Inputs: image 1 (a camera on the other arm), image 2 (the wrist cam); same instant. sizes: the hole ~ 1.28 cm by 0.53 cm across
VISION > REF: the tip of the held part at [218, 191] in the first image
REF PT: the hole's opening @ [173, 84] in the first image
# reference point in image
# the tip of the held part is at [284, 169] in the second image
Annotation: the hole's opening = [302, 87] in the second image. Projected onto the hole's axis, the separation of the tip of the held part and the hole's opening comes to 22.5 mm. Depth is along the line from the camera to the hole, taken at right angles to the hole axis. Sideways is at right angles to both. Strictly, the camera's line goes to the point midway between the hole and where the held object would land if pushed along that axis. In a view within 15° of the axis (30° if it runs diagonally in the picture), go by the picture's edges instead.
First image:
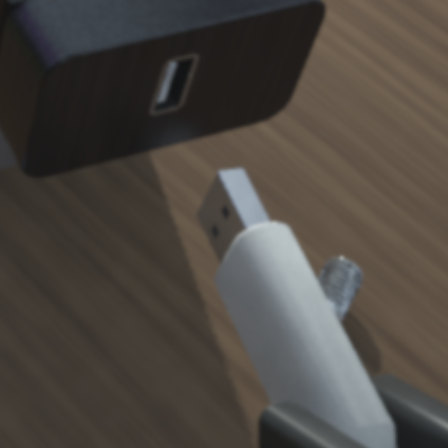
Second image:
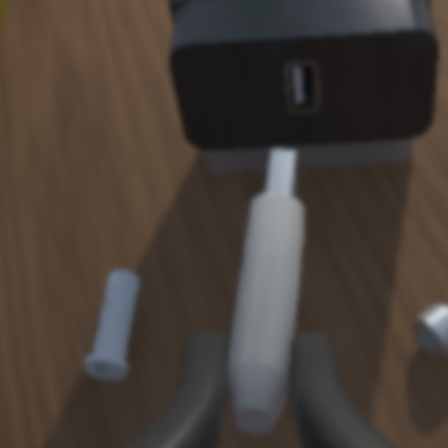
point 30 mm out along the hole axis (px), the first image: [268, 218]
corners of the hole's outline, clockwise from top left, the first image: [168, 62], [195, 56], [178, 106], [152, 112]
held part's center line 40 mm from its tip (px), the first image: [332, 418]
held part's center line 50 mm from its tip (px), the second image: [253, 412]
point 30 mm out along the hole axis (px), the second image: [308, 196]
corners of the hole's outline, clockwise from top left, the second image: [288, 65], [314, 64], [316, 109], [291, 110]
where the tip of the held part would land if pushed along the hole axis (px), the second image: [281, 91]
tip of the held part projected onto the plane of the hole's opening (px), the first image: [150, 92]
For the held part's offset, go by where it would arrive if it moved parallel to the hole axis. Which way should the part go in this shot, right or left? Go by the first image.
It should go right.
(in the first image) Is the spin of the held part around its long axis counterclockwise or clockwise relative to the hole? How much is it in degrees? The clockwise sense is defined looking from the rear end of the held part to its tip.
clockwise, 3°
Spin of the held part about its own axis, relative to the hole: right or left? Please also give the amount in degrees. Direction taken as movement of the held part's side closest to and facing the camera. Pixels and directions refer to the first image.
right, 3°
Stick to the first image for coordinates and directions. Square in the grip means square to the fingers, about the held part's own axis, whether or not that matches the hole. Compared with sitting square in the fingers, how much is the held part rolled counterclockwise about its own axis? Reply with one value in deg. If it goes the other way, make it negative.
2
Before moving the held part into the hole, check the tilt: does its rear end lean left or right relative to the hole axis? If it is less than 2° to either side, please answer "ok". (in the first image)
left
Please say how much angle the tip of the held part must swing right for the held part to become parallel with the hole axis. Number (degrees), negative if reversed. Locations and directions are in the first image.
-7
